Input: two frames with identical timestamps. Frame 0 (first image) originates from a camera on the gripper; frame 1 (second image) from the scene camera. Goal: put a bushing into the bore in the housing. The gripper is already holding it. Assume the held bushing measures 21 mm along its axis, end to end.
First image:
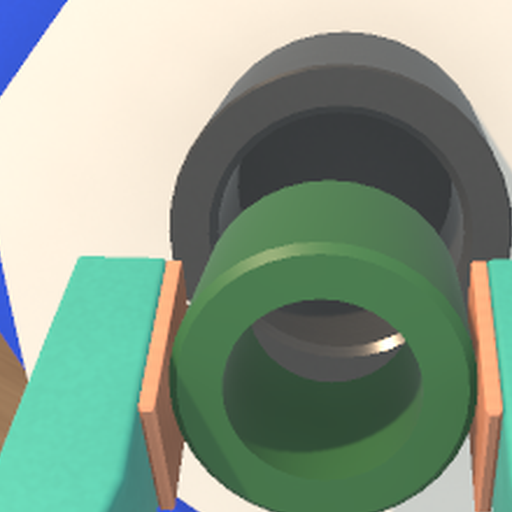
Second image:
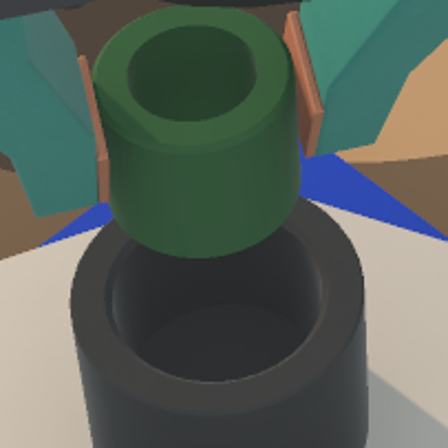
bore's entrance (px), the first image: (340, 235)
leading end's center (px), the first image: (331, 306)
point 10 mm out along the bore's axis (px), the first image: (338, 261)
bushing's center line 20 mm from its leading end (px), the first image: (322, 388)
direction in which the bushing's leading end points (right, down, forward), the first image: [0.00, -0.13, 0.99]
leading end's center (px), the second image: (203, 180)
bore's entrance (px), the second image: (216, 289)
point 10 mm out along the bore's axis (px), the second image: (212, 243)
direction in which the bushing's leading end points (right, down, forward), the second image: [0.05, 0.74, 0.67]
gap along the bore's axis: 23.5 mm
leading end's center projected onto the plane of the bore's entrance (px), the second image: (214, 291)
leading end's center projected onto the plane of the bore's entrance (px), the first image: (337, 237)
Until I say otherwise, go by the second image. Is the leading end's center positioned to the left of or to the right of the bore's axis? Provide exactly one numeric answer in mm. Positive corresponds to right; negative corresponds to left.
-0.3
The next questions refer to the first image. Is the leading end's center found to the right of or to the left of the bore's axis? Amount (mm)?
left, 0.3 mm
